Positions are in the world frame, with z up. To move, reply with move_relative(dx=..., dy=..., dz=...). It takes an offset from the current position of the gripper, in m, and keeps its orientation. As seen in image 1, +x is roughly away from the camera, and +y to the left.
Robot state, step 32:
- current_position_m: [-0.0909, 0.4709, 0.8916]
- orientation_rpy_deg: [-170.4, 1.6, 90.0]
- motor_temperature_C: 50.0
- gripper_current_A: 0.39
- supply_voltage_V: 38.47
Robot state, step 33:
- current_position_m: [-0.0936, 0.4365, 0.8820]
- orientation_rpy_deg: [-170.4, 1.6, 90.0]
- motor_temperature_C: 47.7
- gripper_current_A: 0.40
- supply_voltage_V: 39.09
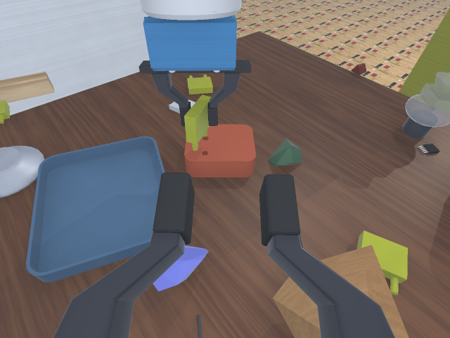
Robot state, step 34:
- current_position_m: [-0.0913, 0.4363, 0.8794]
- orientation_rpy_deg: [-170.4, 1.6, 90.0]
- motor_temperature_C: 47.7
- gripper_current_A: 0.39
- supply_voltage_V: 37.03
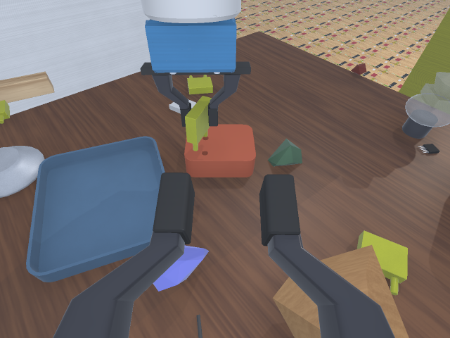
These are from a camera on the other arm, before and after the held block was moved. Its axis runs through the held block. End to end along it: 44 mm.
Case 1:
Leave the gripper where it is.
move_relative(dx=0.0000, dy=0.0000, dz=0.0000)
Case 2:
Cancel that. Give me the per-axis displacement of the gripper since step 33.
[0.0023, -0.0002, -0.0026]
